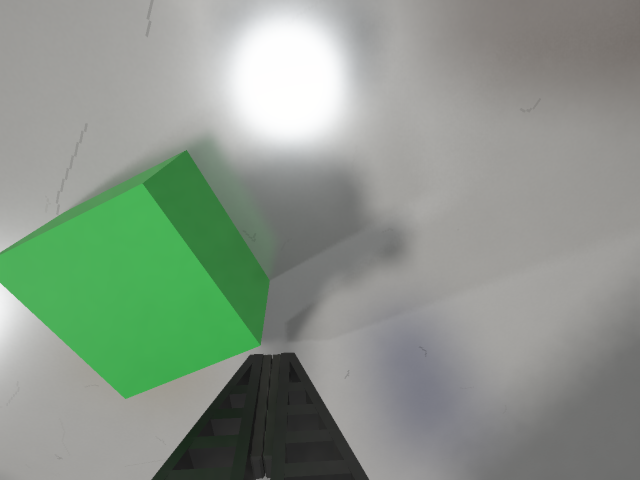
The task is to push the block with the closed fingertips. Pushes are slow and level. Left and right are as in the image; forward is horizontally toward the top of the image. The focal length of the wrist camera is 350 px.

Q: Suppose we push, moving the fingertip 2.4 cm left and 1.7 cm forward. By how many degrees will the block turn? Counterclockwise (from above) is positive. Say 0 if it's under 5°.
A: -24

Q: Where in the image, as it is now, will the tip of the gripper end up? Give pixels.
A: (176, 318)

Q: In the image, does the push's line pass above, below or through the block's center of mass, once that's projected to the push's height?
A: Below it
